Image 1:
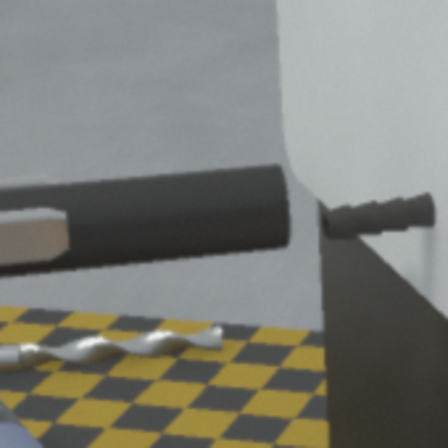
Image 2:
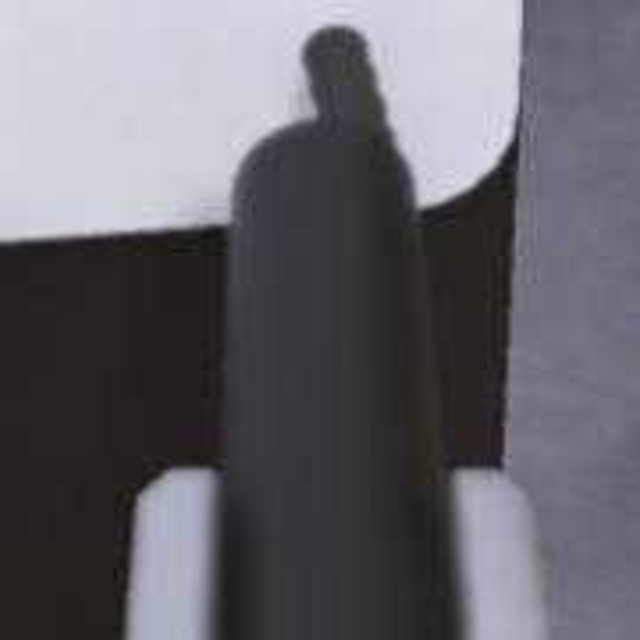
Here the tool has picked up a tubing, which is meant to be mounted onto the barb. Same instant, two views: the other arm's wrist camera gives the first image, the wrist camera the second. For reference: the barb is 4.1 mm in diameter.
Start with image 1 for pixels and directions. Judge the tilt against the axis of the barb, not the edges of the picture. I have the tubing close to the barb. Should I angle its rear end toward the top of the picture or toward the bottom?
Bottom
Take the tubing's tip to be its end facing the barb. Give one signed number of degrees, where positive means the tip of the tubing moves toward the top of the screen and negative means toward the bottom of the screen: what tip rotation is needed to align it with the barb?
2
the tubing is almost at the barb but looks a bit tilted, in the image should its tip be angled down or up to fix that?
its tip should be angled up.
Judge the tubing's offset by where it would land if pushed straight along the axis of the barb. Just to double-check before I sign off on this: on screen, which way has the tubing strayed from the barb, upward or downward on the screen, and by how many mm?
Upward, 3 mm
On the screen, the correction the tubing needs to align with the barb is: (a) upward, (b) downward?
(b) downward
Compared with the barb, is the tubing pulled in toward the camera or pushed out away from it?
Pushed out
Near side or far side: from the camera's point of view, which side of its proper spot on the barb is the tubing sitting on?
Far side
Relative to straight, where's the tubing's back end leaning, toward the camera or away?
It's leaning away from the camera.
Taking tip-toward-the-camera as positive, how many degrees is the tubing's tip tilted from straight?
7 degrees
